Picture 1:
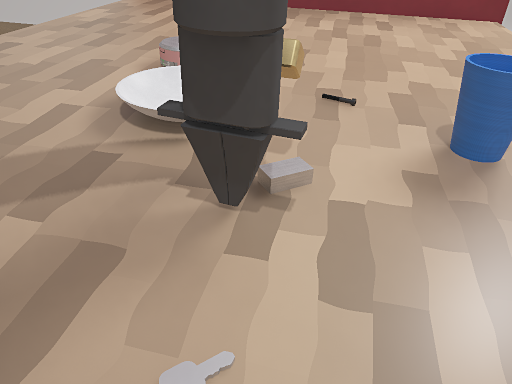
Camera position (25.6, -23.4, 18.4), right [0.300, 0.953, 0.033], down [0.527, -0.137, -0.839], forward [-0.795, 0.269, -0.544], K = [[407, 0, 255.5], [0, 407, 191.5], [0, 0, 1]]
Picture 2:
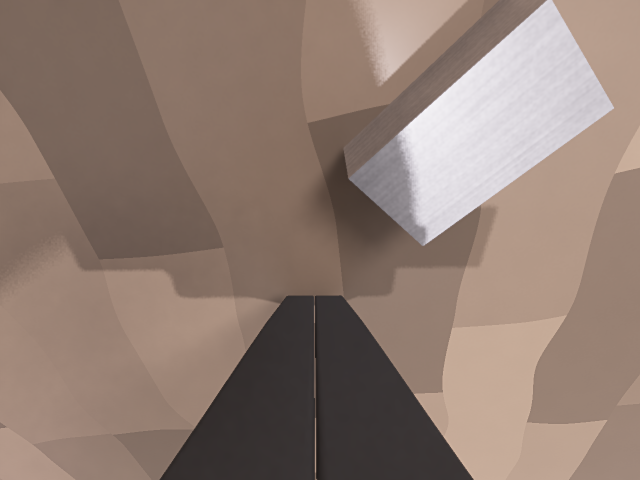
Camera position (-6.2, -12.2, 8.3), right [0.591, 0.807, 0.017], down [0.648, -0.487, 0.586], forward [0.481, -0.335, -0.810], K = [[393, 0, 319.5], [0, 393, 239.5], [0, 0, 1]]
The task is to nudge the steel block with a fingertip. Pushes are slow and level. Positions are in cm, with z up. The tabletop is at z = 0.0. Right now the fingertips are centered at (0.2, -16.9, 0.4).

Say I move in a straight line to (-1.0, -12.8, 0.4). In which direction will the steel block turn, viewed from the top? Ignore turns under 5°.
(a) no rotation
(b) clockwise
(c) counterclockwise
c
